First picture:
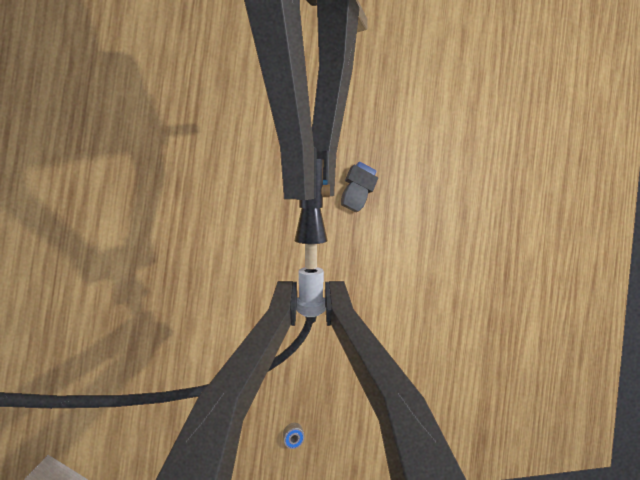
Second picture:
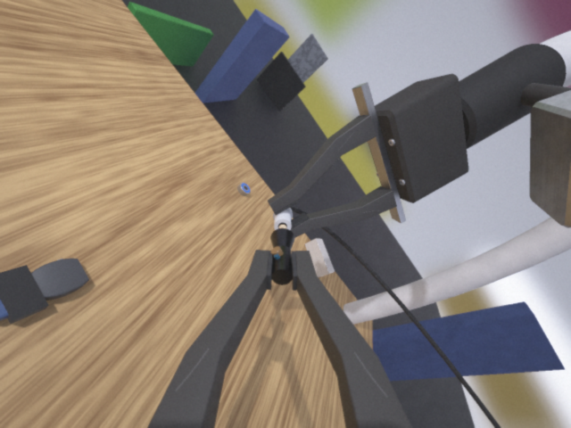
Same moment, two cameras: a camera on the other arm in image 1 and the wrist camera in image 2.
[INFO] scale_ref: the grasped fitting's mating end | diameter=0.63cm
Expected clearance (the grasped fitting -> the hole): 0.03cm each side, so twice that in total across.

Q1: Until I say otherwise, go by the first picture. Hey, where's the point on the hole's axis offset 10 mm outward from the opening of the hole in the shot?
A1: [310, 252]
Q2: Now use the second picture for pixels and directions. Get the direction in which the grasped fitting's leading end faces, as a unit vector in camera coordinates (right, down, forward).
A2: [0.03, -0.49, 0.87]
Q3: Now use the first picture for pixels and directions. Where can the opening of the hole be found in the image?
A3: [310, 270]
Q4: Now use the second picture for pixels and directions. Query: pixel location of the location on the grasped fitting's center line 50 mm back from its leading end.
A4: [282, 272]
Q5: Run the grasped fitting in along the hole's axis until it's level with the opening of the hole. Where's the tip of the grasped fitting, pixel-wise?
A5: [282, 226]
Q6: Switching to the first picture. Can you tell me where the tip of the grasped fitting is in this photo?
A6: [310, 267]
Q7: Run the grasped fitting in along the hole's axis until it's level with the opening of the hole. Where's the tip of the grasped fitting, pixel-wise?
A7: [310, 270]
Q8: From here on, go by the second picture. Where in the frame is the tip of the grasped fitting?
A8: [282, 227]
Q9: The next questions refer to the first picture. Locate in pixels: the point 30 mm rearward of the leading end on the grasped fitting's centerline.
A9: [310, 210]
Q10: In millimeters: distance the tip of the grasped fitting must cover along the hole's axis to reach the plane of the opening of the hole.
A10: 2.0 mm
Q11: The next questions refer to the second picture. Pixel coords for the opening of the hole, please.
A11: [282, 226]
